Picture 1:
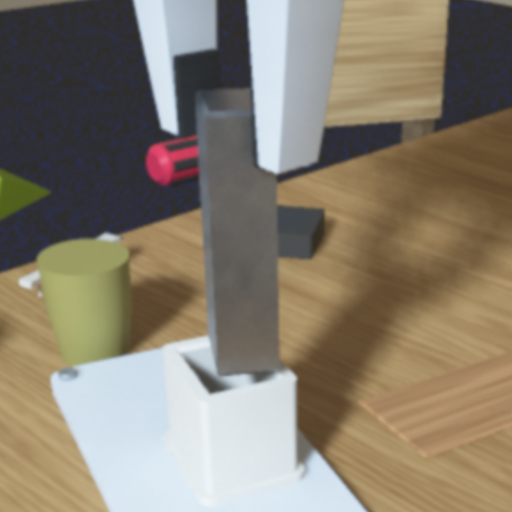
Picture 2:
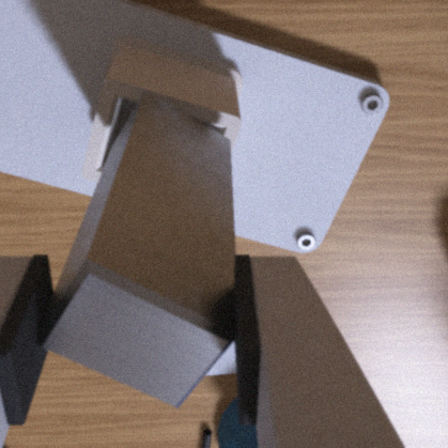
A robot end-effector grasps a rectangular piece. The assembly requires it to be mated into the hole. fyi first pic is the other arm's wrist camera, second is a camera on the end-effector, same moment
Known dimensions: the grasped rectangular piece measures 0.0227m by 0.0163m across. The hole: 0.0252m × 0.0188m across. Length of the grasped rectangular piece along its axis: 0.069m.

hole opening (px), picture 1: (228, 362)
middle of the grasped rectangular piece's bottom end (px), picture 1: (243, 356)
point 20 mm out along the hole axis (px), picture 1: (224, 296)
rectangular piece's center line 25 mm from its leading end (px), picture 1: (240, 271)
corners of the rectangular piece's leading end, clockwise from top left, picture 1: (212, 341), (262, 337), (275, 371), (221, 376)
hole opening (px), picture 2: (159, 149)
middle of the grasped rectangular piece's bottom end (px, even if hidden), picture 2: (171, 141)
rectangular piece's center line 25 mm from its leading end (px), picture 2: (162, 190)
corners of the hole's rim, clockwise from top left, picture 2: (118, 98), (221, 129), (198, 195), (100, 168)
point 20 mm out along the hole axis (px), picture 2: (153, 188)
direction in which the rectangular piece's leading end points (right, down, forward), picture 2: [0.02, -0.46, 0.89]
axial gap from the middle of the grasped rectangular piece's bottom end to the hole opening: 2.1 mm
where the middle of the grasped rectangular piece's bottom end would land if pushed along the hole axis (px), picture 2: (171, 137)
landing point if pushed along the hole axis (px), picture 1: (243, 362)
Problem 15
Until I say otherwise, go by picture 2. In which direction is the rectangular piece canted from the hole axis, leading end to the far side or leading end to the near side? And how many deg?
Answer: 0.9° to the far side
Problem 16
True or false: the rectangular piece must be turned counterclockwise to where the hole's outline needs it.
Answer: True
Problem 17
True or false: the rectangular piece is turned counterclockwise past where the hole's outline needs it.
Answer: False
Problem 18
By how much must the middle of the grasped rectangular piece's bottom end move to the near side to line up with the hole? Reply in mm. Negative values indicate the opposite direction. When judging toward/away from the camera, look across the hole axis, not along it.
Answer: -3.4
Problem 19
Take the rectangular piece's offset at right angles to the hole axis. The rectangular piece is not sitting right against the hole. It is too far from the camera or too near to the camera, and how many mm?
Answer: Too near to the camera, by 3.4 mm.
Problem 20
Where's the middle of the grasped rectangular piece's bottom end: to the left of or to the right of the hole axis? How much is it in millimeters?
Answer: 2.4 mm right
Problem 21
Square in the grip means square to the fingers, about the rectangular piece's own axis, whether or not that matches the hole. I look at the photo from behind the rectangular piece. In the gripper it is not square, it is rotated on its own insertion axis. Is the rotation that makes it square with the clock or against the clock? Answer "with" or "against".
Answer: against
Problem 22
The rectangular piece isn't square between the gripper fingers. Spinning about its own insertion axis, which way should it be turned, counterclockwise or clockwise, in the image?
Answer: counterclockwise
